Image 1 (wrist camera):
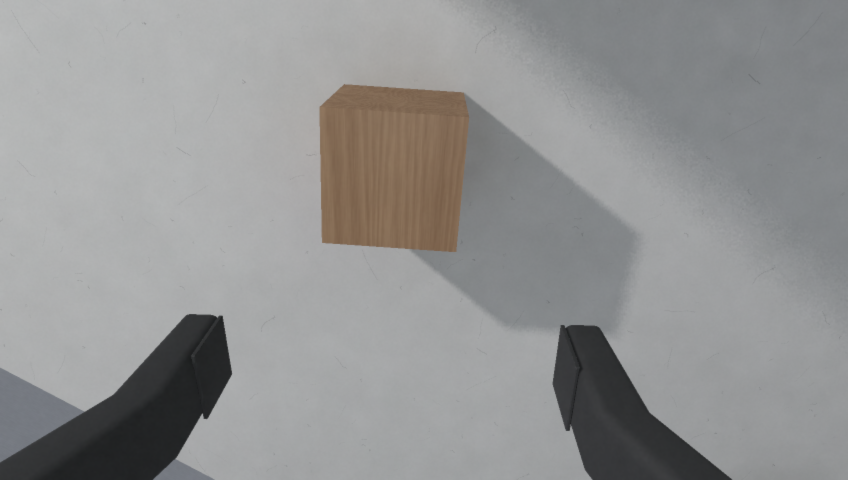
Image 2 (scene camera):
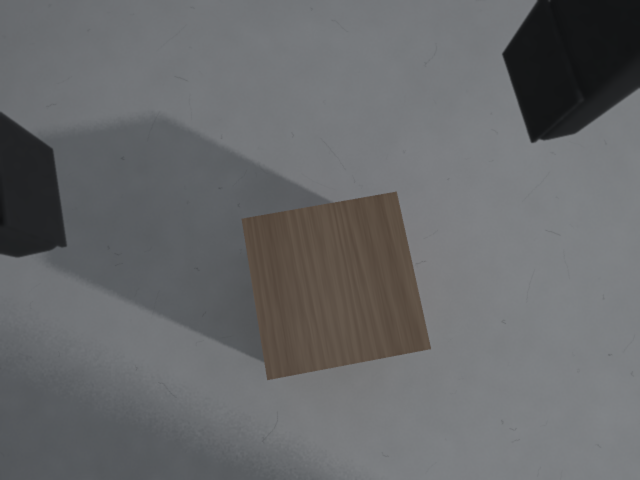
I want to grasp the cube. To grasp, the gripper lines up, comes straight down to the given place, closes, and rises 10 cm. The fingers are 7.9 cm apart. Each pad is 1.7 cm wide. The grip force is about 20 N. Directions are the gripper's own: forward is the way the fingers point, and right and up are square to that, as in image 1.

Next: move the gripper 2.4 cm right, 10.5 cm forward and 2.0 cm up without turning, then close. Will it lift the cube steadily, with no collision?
No.
